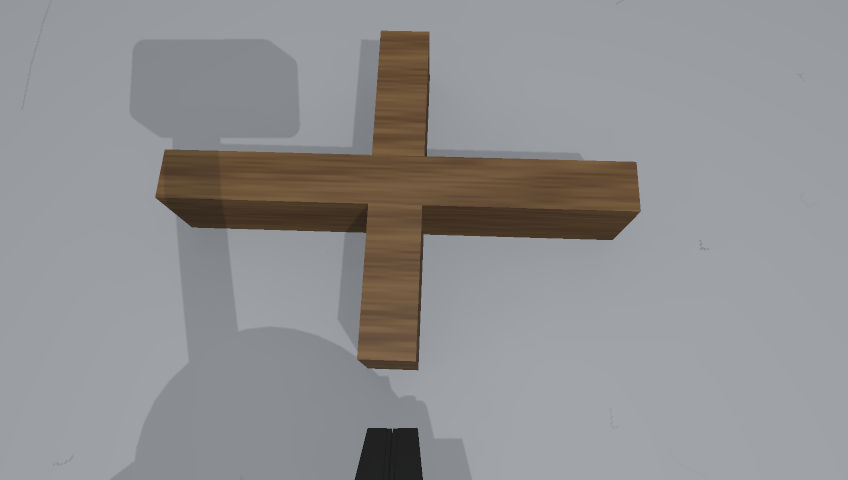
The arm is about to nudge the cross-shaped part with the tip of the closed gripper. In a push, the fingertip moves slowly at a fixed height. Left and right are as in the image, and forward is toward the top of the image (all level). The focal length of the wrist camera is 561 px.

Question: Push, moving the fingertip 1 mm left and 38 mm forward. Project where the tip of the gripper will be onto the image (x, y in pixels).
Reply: [392, 295]

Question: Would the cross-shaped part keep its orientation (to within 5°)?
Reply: Yes

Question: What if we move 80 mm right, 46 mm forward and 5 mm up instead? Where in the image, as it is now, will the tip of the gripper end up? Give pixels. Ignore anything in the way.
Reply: [696, 258]
